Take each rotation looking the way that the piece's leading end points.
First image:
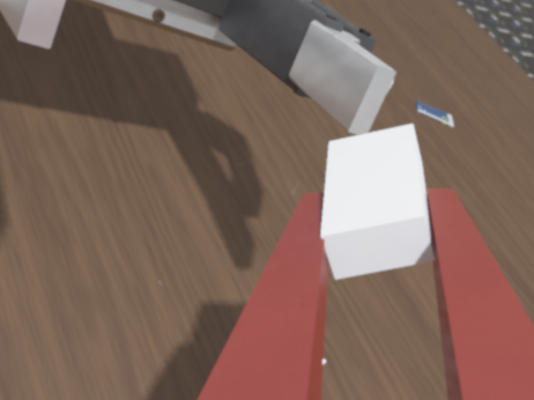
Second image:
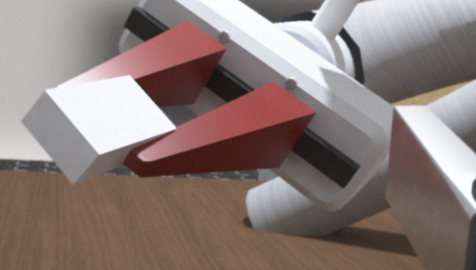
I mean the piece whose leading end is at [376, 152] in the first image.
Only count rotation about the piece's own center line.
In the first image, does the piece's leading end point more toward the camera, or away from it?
Away

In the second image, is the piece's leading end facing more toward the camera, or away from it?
Toward

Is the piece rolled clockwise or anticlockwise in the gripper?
Anticlockwise
